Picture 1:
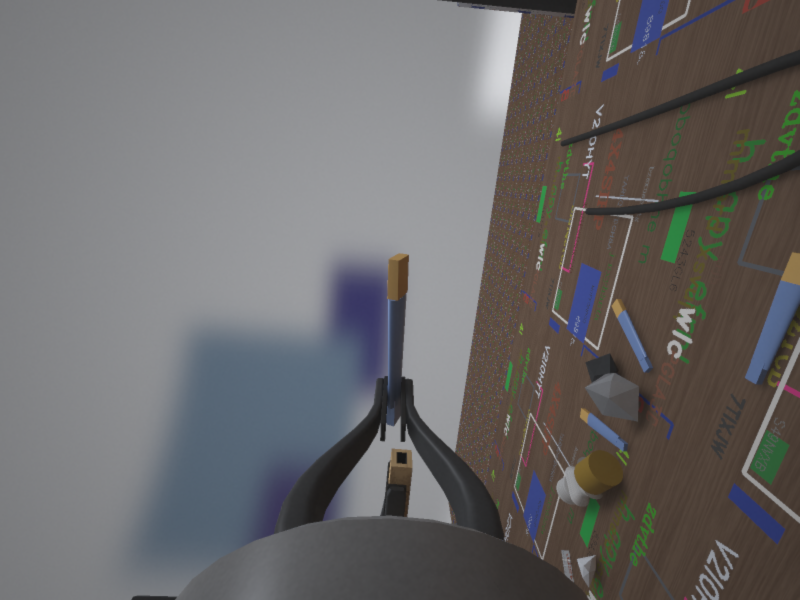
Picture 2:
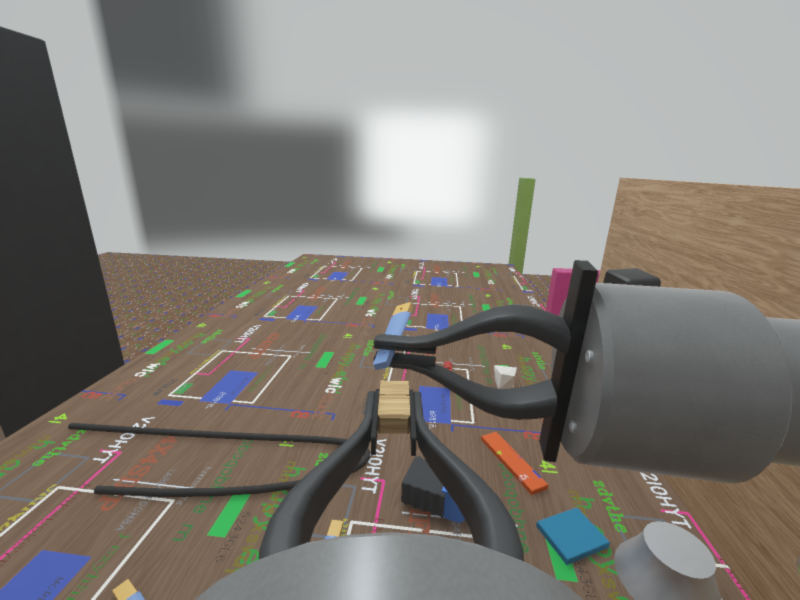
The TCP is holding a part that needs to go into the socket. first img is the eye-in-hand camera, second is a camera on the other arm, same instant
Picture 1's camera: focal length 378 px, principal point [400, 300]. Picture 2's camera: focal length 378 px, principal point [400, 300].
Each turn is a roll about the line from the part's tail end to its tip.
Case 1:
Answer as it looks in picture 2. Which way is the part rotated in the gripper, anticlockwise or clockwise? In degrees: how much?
anticlockwise, 22 deg

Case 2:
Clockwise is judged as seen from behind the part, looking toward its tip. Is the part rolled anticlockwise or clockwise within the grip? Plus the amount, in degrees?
clockwise, 22 deg

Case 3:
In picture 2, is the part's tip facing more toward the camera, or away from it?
toward
